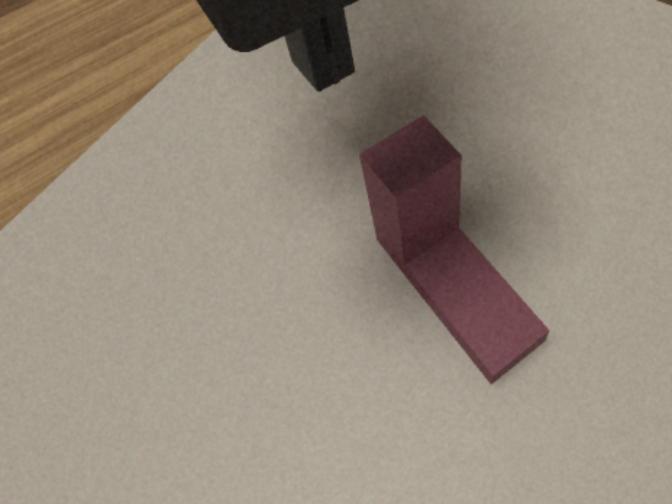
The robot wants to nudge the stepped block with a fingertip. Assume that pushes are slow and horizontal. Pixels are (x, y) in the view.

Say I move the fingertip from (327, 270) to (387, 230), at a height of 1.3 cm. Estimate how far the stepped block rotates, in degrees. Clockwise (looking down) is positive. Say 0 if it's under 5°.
13
